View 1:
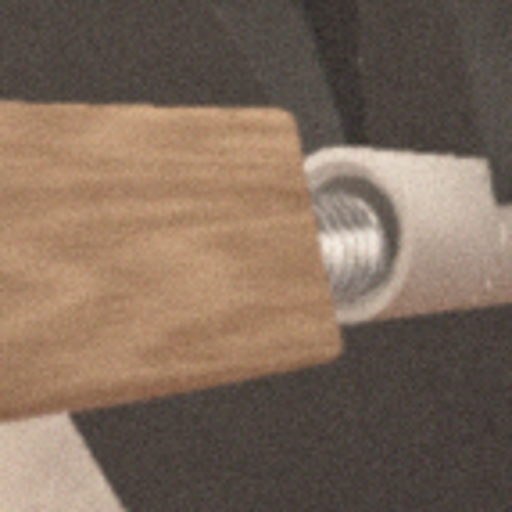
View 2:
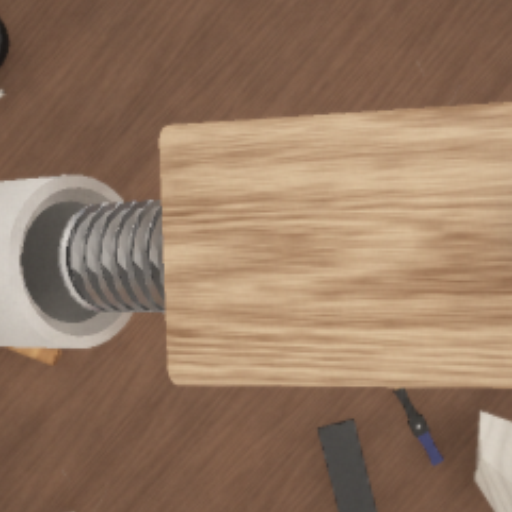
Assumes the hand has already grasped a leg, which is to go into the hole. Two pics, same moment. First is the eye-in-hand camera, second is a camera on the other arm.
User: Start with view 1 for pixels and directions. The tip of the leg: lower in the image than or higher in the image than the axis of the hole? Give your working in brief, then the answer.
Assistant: Leading end at (341, 248), hole at (340, 236)
Gap along the axis ≈ 0.9 mm
Pushed straight in, it lands at (345, 248)
Its miss has a component of 12.2 px down in the image
Scale that way ≈ 7.14 px/mm
Offset = 12.2 / 7.14 = 1.7 mm
Answer: lower

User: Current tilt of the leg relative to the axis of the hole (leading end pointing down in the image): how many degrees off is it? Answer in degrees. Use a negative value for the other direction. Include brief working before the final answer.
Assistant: Leading end at (341, 248)
50 mm back along its center line: (35, 273)
If it were straight, that would be at (33, 259)
The difference has a component of 14.3 px down in the image
At about 9.87 px/mm, that's 14.3 / 9.87 = 1.4 mm
Its tail end leans asin(1.4 / 50) = 2° that way, so its leading end points up in the image
Answer: -2
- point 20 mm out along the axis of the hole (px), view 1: (240, 238)
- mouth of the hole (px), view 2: (84, 261)
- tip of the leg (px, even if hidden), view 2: (98, 258)
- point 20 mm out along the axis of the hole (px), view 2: (199, 258)
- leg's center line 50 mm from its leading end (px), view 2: (430, 248)
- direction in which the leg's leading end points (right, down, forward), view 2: [-0.93, 0.01, 0.36]
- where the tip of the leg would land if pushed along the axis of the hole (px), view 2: (93, 258)

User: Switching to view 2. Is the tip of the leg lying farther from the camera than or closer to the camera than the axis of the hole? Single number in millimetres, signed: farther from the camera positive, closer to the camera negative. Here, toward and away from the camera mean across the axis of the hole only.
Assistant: +1.8
